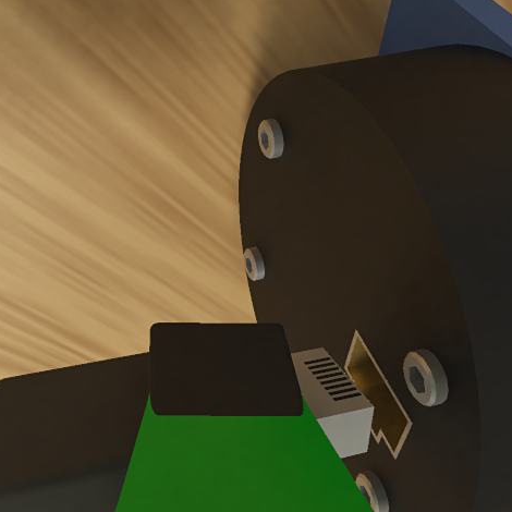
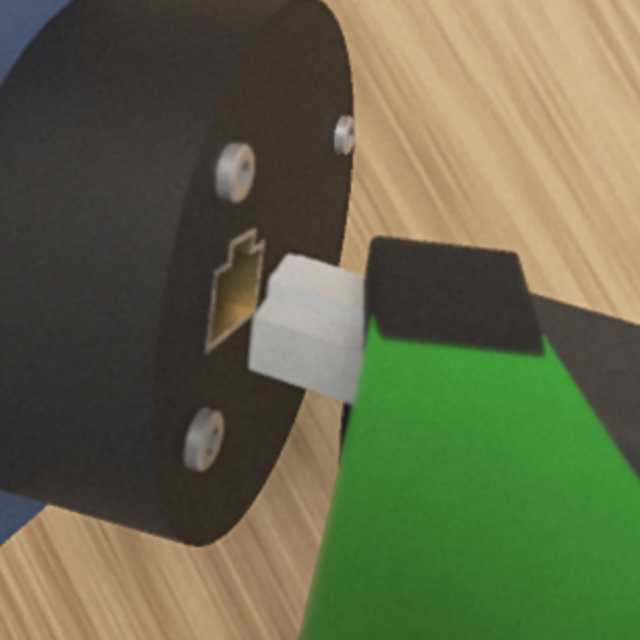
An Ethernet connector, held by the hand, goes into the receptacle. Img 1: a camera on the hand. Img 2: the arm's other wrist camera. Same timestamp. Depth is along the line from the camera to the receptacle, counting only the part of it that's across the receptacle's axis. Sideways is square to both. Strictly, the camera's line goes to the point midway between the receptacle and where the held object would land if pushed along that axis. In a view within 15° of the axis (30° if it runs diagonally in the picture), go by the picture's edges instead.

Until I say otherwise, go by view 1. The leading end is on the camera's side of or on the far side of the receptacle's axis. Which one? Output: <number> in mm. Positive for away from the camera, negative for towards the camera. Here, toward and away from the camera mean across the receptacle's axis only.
-1
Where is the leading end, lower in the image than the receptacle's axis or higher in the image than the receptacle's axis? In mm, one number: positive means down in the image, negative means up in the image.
0
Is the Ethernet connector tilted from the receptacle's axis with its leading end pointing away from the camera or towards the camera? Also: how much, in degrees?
Away, 5 degrees
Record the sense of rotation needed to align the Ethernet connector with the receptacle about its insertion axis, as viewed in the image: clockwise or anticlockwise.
clockwise
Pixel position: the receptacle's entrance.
[375, 393]
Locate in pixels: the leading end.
[345, 397]
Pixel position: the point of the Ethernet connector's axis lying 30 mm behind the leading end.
[104, 449]
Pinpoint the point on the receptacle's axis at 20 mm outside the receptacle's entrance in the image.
[222, 434]
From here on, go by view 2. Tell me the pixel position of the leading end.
[272, 308]
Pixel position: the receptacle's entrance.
[236, 292]
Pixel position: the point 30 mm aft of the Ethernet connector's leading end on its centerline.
[554, 399]
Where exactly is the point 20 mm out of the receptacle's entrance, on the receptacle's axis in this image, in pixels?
[419, 331]
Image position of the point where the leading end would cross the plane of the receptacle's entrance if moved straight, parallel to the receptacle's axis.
[236, 300]
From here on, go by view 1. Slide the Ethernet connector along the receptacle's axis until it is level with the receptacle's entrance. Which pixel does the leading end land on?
[376, 388]
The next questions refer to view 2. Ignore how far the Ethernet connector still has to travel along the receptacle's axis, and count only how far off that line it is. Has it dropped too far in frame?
Yes
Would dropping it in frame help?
No
